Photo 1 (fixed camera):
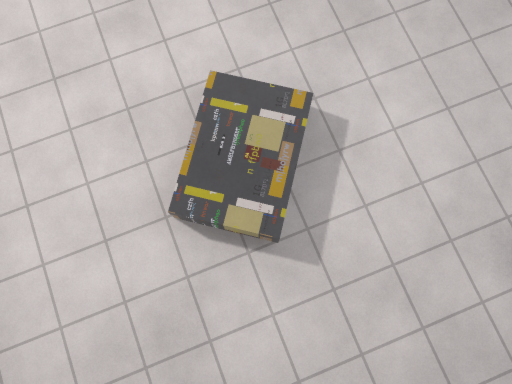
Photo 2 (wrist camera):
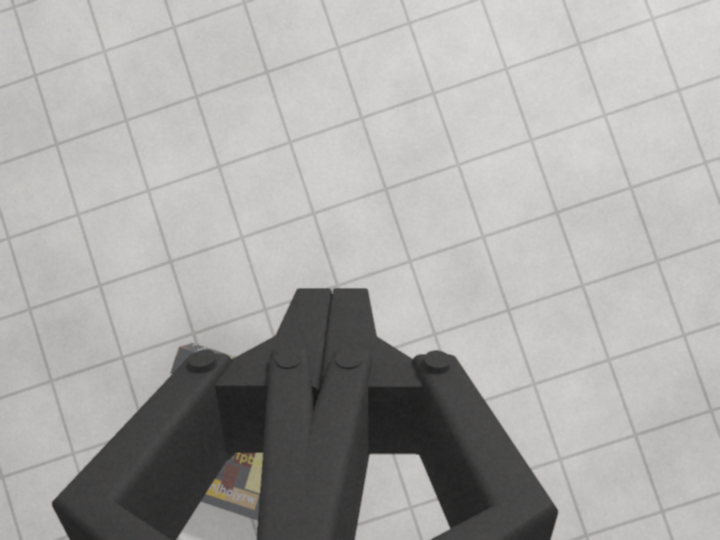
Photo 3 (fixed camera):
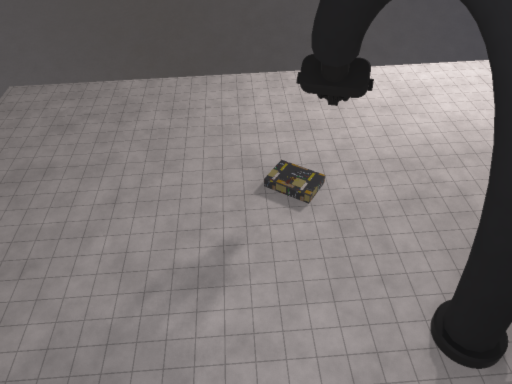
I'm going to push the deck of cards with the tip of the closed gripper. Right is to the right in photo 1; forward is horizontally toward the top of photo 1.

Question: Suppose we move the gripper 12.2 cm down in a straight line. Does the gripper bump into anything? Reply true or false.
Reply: false
